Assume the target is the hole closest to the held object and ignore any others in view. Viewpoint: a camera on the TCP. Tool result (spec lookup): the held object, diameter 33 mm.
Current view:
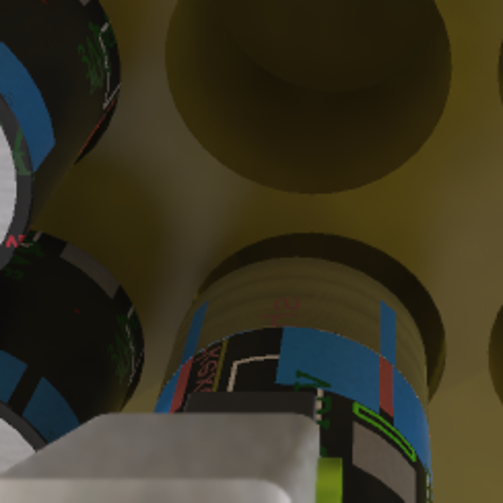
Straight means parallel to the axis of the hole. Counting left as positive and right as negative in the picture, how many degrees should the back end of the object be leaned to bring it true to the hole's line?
2°

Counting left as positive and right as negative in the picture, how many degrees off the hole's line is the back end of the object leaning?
-2°

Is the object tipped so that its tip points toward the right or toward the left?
Its tip points toward the left.

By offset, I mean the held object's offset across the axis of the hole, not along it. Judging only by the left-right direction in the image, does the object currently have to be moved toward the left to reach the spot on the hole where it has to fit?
No

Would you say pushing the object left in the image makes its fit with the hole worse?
Yes
